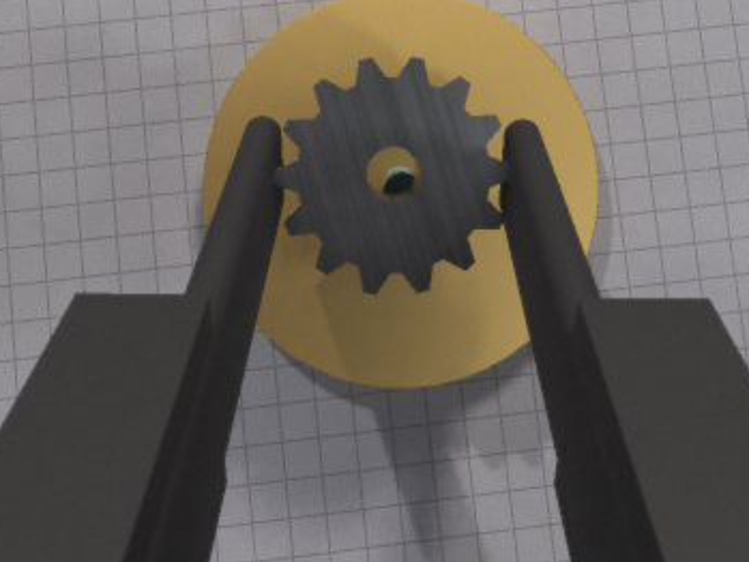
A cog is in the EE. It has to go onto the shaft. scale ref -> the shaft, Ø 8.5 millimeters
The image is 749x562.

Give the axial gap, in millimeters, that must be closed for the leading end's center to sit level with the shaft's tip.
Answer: Unclear from nearly end-on: about 0 to 16 mm. A look from the side would help.
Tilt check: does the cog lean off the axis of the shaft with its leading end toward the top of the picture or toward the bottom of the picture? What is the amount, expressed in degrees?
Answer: 1 degree up
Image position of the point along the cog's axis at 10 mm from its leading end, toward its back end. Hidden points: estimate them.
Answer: [393, 172]
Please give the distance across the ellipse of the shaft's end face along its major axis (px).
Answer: 39
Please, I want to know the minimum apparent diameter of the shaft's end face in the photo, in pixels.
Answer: 38
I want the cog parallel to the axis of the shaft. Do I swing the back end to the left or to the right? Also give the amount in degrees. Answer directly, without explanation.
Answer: 2 degrees left
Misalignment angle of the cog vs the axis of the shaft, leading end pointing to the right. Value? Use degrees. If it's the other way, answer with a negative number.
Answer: -2
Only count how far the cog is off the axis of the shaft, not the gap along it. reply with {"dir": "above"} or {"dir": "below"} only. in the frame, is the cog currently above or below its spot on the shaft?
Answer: {"dir": "above"}
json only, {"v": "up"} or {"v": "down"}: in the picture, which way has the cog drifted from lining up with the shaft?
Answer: {"v": "up"}
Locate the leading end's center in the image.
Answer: [391, 169]
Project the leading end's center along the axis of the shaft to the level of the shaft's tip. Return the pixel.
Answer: [390, 168]
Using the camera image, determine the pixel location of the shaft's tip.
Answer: [402, 191]
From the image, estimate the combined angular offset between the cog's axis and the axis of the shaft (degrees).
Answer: 2
